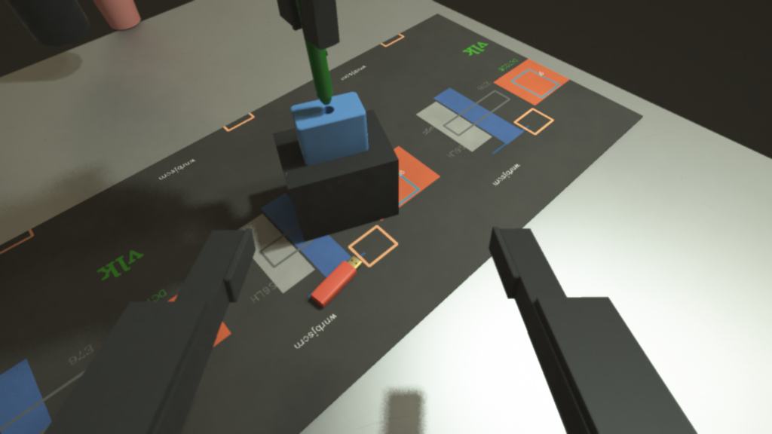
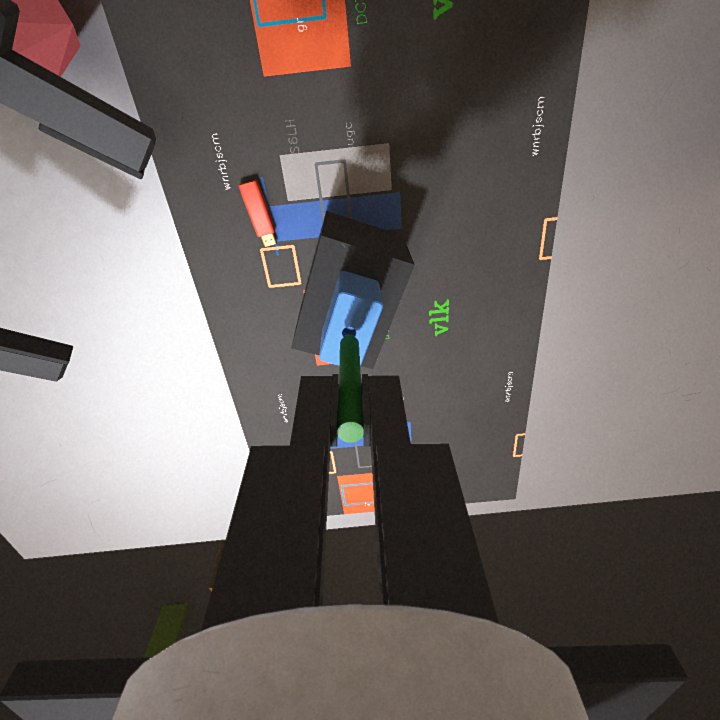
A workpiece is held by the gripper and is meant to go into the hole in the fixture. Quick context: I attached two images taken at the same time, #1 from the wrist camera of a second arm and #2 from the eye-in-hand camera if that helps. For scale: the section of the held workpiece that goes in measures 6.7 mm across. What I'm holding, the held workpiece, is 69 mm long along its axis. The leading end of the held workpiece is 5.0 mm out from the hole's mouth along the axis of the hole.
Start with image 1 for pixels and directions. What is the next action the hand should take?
It's lined up and straight, so slide it straight in.
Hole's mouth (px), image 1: (327, 109)
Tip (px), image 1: (326, 102)
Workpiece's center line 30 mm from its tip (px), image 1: (316, 54)
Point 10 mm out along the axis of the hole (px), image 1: (325, 95)
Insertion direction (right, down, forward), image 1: [0.02, 0.60, 0.80]
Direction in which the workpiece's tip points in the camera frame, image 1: [0.05, 0.59, 0.81]
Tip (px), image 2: (349, 338)
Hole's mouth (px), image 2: (349, 333)
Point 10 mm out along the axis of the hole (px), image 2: (349, 343)
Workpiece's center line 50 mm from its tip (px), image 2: (350, 398)
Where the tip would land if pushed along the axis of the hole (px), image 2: (349, 333)
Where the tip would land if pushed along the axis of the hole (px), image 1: (327, 109)
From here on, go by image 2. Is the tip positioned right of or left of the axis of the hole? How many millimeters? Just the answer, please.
Right, 0.1 mm
